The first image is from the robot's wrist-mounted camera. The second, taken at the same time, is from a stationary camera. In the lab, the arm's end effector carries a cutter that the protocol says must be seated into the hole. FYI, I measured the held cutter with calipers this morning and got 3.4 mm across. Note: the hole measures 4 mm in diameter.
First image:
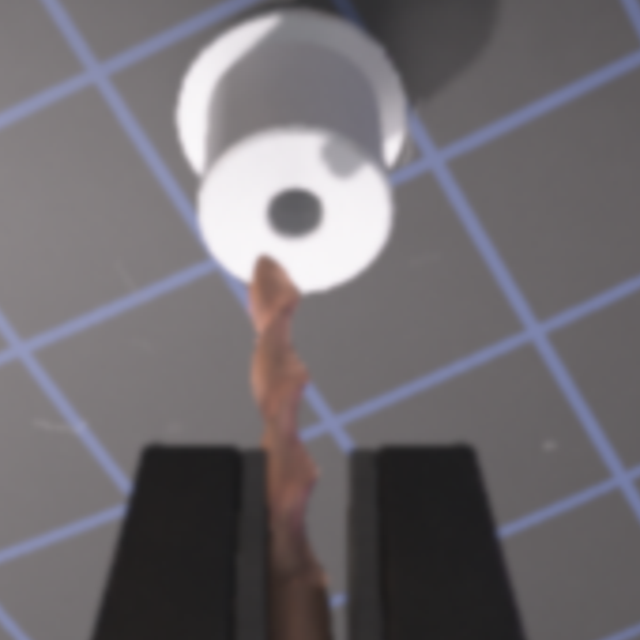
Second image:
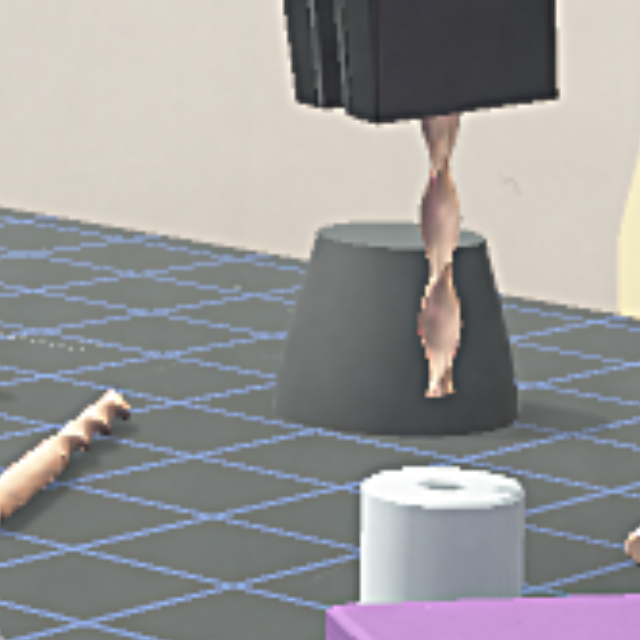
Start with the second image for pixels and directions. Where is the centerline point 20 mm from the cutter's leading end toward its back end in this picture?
[439, 144]
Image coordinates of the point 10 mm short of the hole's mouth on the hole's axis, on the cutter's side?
[448, 362]
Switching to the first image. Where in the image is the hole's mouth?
[296, 214]
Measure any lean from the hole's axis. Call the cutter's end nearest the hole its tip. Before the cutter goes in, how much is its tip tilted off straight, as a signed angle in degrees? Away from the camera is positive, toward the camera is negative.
-3°
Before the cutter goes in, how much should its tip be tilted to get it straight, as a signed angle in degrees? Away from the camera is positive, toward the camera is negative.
+3°
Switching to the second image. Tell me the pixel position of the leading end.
[440, 392]
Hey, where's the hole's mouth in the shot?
[444, 484]
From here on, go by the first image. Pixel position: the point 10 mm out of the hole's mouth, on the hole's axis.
[299, 293]
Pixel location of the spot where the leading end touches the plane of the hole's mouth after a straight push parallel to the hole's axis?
[273, 214]
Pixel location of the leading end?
[273, 270]
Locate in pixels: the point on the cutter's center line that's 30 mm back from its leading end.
[297, 607]
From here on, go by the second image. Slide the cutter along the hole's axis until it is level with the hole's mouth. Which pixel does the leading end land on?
[436, 480]
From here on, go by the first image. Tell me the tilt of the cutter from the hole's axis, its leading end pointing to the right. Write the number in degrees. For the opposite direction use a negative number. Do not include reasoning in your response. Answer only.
-2
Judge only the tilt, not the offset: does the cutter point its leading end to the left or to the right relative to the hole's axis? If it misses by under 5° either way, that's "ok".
ok
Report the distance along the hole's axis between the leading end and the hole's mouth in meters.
0.007 m
